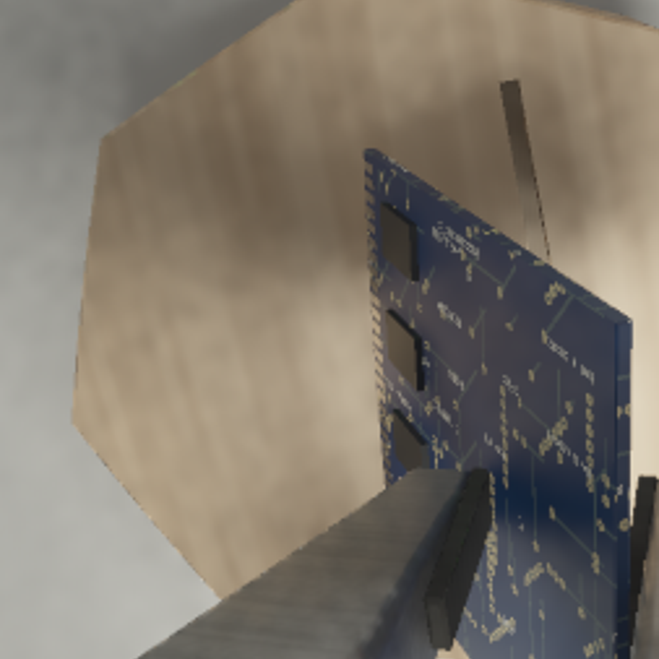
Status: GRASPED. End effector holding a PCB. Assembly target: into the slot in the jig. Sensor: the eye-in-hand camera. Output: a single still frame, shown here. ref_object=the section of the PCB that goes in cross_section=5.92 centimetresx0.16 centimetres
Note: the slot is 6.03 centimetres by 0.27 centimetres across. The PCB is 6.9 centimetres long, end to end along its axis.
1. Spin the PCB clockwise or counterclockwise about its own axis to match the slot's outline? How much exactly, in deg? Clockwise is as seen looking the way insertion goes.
9.0 deg counterclockwise
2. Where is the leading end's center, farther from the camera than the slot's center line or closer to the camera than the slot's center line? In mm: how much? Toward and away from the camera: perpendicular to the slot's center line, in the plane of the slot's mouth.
6.1 mm farther
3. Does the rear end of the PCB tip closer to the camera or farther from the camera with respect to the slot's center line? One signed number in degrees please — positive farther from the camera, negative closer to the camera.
+3.8
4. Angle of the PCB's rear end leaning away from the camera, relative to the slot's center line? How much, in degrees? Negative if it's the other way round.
+3.8
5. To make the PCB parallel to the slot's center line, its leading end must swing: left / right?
Right
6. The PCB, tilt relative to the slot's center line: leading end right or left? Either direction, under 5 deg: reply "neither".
Left
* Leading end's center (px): (380, 359)
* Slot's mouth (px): (546, 291)
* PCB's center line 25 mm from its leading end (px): (443, 433)
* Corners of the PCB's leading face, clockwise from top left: (363, 156), (375, 154), (399, 536), (389, 539)
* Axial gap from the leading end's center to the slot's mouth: 3.9 mm
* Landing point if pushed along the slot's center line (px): (380, 349)
